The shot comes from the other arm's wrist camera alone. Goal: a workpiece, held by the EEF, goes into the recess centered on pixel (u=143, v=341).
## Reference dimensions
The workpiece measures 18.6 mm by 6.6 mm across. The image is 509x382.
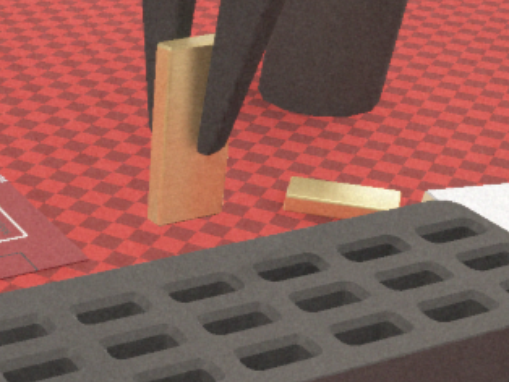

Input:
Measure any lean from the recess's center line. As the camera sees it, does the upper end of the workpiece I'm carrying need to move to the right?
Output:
Yes

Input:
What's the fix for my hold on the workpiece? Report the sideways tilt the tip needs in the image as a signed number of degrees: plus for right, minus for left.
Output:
-4°

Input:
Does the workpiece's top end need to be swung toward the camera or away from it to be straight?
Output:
The top end needs to be swung toward the camera.

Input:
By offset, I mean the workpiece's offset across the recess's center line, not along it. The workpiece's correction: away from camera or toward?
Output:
Toward the camera.

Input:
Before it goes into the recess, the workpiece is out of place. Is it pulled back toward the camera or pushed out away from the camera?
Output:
Pushed out

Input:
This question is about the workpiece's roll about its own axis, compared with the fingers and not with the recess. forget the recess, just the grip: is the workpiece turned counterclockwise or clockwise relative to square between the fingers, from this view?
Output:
clockwise

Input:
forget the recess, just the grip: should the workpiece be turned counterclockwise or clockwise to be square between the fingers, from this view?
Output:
counterclockwise

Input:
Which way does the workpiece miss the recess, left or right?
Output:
right

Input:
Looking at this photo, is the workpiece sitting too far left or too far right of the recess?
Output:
It's sitting too far right.
